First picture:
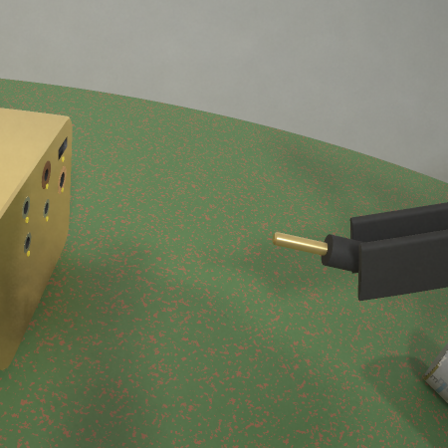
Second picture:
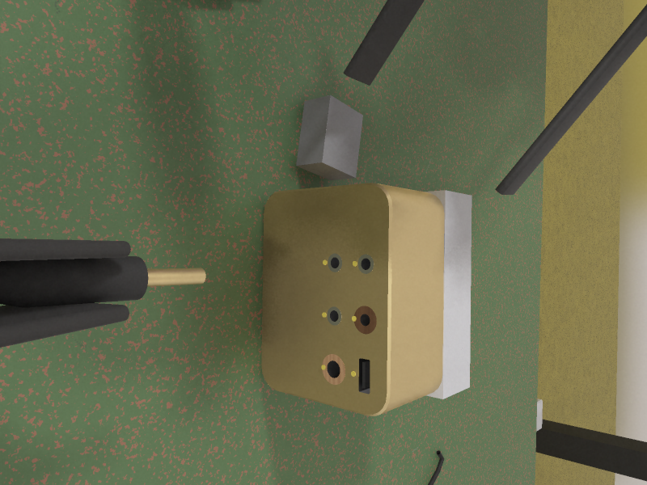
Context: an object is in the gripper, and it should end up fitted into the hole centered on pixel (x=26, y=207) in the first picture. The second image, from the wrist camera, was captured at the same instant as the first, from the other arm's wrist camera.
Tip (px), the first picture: x=273, y=238
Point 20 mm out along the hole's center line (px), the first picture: x=86, y=219
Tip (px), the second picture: x=202, y=275
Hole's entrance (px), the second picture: x=365, y=264
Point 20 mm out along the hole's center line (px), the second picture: x=331, y=264
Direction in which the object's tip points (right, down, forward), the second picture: [0.64, 0.02, 0.77]
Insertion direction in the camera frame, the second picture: [0.65, 0.02, 0.76]
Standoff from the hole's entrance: 78 mm
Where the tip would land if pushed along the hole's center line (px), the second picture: x=380, y=268
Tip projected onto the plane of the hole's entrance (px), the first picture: x=27, y=188
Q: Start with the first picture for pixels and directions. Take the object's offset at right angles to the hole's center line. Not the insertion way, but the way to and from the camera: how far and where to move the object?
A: 3 mm farther from the camera
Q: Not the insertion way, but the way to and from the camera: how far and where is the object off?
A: 3 mm too close to the camera
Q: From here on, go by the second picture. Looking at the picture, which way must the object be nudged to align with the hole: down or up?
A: Up
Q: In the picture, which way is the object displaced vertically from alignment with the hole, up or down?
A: Down
